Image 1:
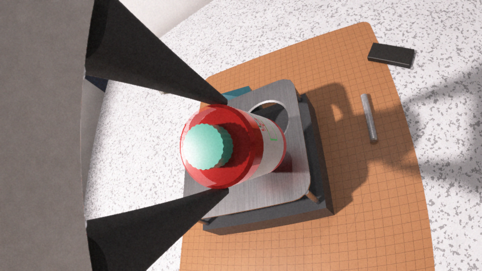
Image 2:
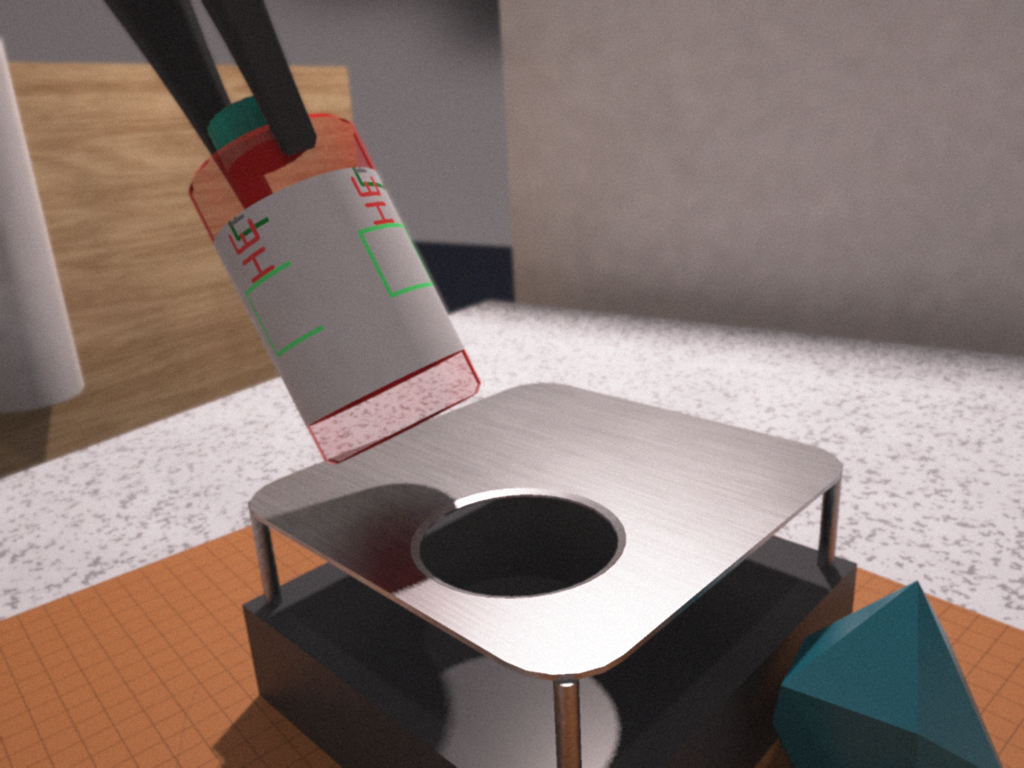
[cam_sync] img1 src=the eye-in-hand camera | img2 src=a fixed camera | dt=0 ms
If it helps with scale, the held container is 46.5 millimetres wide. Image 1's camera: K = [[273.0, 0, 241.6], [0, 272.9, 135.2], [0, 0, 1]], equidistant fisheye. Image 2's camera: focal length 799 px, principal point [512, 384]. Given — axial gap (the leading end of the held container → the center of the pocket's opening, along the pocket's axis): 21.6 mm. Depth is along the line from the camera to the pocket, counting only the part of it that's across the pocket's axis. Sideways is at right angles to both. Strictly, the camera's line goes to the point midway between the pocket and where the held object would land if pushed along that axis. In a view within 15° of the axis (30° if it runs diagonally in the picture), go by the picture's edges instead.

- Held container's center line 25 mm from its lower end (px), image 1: [248, 146]
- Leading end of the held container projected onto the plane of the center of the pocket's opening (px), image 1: [270, 156]
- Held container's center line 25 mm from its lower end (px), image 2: [365, 344]

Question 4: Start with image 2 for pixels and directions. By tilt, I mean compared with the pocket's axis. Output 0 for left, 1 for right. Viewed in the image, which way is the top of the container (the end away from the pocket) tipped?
0

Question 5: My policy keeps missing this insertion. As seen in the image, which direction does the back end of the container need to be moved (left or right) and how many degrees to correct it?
Right, 22 degrees

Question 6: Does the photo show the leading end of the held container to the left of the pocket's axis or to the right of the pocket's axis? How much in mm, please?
26.2 mm left

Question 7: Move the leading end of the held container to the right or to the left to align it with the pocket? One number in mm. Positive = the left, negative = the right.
-26.2
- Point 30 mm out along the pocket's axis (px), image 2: [511, 424]
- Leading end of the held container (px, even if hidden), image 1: [258, 145]

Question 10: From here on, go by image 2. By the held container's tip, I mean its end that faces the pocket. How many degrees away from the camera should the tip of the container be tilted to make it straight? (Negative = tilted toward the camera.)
19°

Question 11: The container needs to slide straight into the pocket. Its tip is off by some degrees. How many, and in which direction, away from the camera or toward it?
19 degrees, toward the camera.
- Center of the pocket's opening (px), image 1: [263, 123]
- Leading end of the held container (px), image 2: [407, 428]

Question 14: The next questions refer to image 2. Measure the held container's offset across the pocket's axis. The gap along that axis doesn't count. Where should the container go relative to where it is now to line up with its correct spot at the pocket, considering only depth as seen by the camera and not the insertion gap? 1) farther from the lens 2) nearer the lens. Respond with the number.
2

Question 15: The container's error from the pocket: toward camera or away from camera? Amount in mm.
Away from camera, 24.9 mm.
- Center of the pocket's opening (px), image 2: [518, 536]
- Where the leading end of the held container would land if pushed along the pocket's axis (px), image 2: [414, 500]
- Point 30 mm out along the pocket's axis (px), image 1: [248, 107]
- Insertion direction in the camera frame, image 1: [0.51, 0.45, 0.73]
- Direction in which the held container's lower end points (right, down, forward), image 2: [0.45, 0.89, 0.03]
